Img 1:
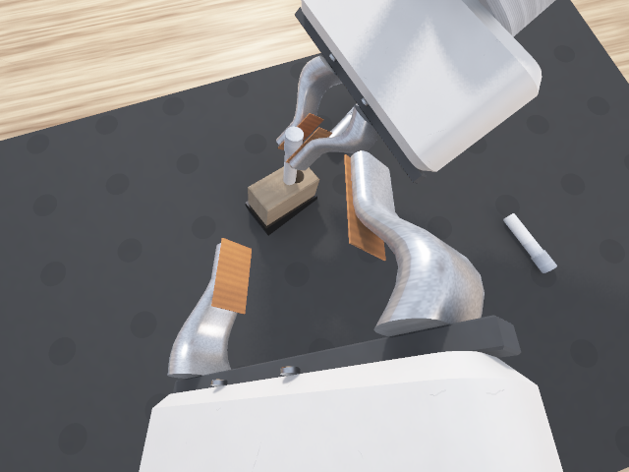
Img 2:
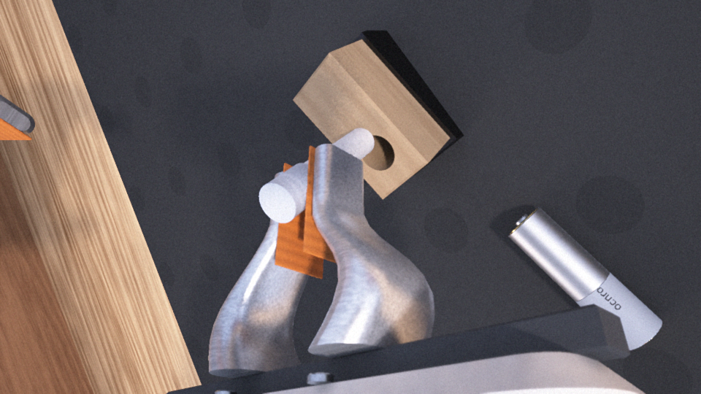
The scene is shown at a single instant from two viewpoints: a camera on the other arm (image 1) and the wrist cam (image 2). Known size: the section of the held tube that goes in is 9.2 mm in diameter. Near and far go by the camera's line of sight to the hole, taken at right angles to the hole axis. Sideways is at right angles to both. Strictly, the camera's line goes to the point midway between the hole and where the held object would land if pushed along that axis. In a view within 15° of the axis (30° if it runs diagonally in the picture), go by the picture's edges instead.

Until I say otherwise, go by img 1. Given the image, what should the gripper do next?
Move the held tube 4.0 mm to the right and 5.1 mm away from the viewer. Then guide it straight in.
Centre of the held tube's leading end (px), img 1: (289, 180)
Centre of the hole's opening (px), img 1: (295, 175)
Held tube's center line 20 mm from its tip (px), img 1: (291, 163)
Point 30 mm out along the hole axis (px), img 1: (300, 150)
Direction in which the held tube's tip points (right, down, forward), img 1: [-0.13, 0.41, 0.90]
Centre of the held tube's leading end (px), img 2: (362, 140)
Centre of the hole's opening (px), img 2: (377, 153)
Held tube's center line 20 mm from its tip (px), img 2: (333, 161)
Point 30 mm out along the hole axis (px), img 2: (332, 192)
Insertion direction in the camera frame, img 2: [0.46, -0.45, 0.76]
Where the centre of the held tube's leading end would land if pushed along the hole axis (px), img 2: (363, 140)
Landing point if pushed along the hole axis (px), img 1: (289, 180)
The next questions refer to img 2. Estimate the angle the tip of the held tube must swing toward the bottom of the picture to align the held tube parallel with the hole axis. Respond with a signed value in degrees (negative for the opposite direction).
-1
